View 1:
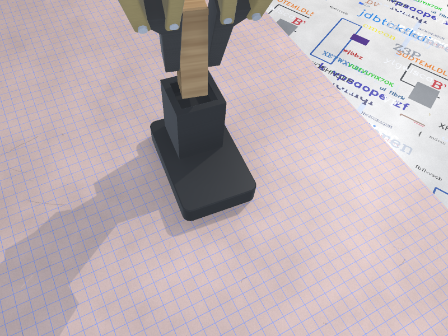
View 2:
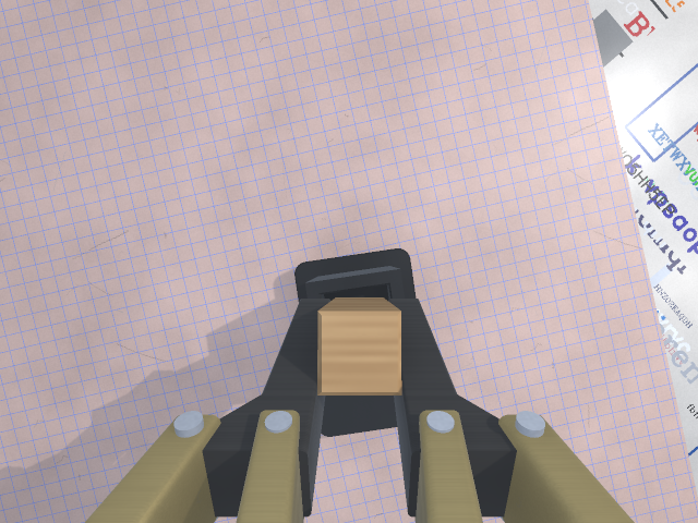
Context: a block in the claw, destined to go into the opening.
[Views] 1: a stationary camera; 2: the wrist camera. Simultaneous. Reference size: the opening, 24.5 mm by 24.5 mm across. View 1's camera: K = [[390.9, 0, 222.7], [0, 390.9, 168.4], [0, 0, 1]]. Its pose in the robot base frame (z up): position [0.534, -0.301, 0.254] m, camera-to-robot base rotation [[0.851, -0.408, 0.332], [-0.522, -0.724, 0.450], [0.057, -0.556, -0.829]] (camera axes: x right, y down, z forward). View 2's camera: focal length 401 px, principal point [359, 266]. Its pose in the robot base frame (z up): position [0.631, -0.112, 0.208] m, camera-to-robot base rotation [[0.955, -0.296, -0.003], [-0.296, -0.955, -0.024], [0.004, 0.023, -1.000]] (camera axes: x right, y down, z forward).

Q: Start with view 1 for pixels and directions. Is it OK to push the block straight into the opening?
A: Not yet. Tilt the block's back end 3.2 degrees toward the camera, pivoting on its leading end. Twist it 8.4 degrees counterclockwise, as seen from its back end. Then slide it straight in.

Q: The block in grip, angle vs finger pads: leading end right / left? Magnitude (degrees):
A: 0.0 degrees
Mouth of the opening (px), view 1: [192, 91]
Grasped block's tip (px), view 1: [192, 89]
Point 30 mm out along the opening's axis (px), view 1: [192, 55]
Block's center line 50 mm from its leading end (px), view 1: [190, 22]
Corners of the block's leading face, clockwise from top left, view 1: [179, 83], [201, 80], [206, 95], [183, 98]
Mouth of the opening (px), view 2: [359, 323]
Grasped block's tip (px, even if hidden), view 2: [359, 321]
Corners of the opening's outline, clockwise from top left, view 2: [321, 294], [388, 284], [398, 351], [331, 361]
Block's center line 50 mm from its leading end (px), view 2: [359, 343]
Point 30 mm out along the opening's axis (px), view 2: [360, 340]
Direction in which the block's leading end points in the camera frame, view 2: [0.00, 0.03, 1.00]
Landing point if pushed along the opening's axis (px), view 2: [359, 321]
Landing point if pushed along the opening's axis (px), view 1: [192, 90]
